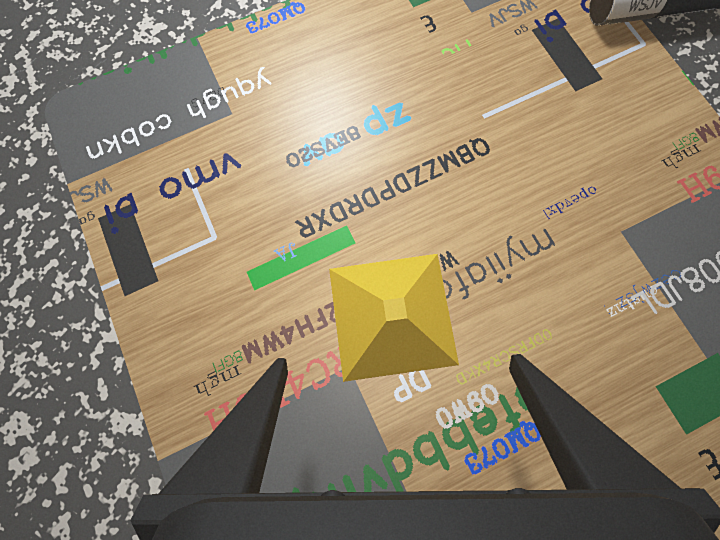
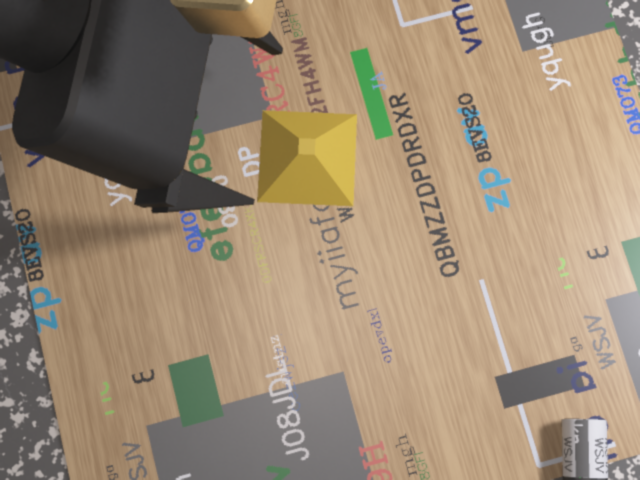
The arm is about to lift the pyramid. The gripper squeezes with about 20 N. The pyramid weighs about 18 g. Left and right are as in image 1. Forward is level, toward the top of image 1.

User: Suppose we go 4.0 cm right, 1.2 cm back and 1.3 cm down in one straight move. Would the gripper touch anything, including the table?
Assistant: No
